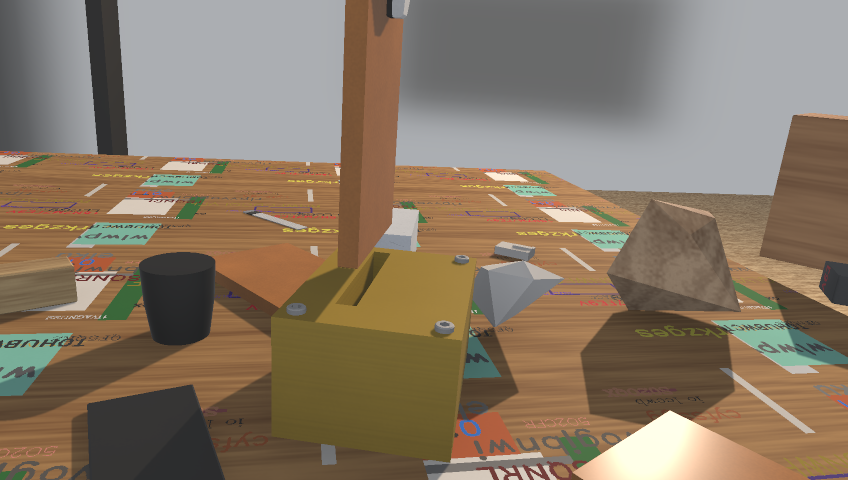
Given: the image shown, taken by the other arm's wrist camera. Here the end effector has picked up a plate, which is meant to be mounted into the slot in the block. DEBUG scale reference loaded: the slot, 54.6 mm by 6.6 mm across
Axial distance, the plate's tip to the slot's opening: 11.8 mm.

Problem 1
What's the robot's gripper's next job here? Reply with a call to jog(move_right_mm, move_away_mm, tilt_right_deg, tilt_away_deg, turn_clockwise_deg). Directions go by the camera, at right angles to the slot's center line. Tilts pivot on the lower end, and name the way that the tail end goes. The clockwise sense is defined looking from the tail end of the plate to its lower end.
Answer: jog(0.0, -0.1, 0, 0, 0)
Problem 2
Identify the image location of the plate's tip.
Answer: (367, 242)
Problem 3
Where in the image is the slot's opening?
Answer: (366, 275)
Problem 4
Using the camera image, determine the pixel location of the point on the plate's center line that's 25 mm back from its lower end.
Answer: (371, 170)
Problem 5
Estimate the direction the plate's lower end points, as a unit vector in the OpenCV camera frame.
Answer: [-0.07, 0.96, 0.29]
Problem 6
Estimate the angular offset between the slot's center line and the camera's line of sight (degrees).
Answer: 70
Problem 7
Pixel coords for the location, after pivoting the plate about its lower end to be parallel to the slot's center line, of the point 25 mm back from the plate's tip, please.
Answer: (371, 170)
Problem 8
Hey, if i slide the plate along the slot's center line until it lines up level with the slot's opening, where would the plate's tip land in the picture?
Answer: (366, 275)
